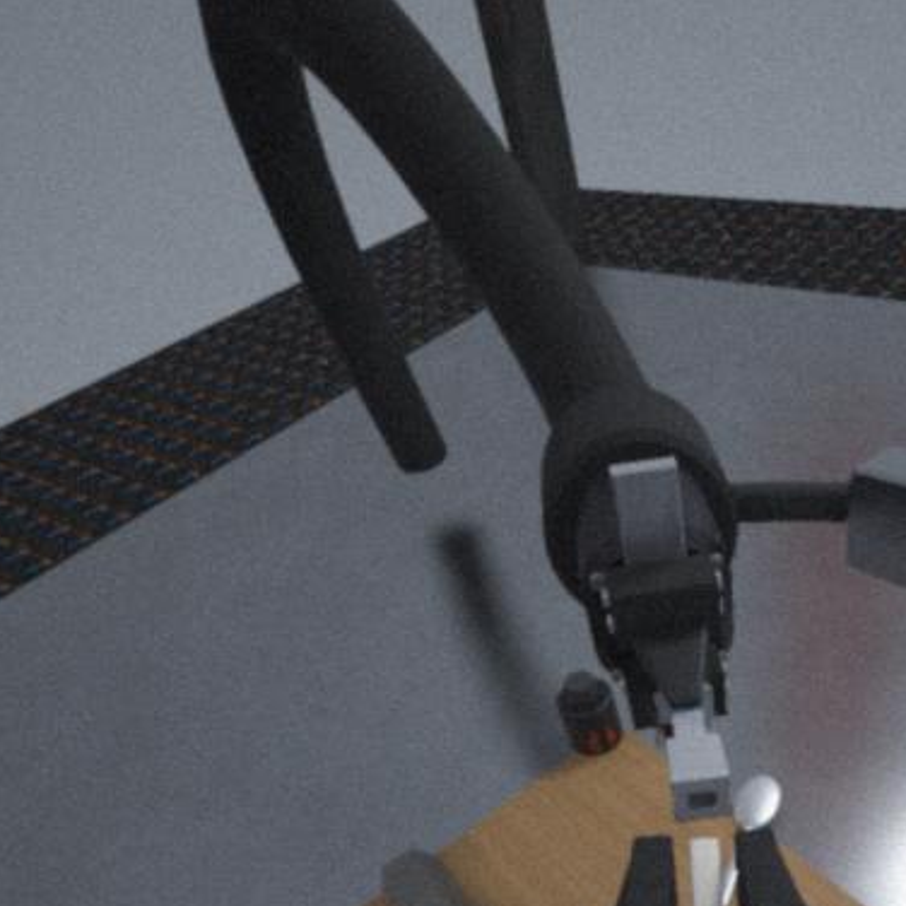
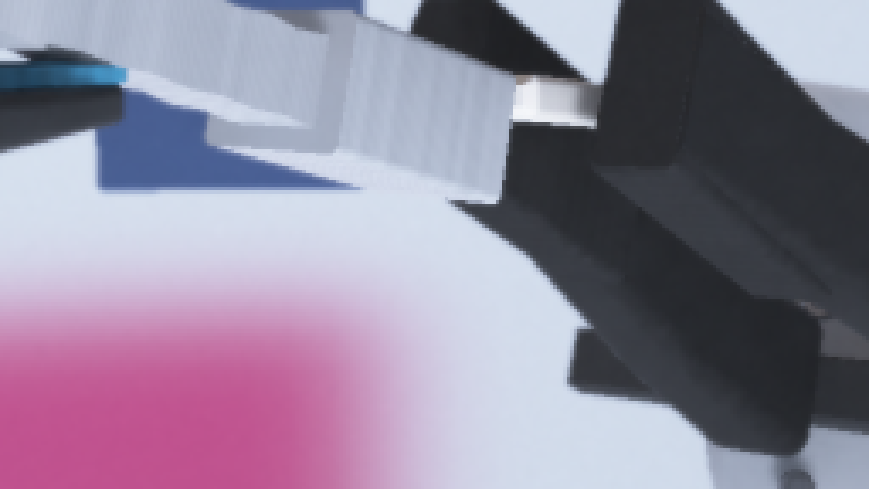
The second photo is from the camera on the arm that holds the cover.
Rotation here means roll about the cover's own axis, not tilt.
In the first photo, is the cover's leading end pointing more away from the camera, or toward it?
toward
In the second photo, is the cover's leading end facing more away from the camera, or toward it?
away
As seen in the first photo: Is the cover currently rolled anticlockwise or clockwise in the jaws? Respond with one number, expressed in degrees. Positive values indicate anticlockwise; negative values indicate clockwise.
-0.8
